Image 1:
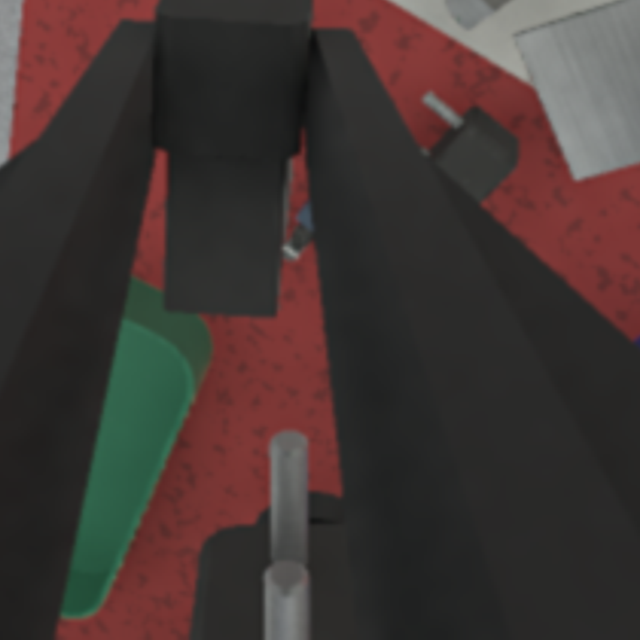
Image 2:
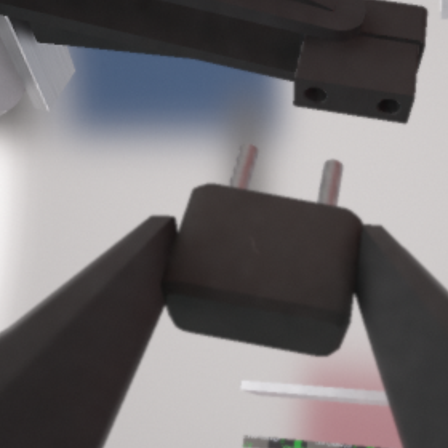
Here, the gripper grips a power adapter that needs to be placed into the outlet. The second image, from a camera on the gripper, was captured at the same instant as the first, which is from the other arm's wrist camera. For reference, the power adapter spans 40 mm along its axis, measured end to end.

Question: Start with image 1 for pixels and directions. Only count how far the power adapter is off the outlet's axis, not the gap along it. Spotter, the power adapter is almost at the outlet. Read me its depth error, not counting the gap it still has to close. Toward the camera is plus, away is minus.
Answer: +11.6 mm

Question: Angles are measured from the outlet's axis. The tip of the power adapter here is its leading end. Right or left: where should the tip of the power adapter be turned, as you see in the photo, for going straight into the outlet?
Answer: right

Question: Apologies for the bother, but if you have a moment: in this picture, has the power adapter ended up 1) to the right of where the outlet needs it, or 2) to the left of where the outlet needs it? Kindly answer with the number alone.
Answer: 1
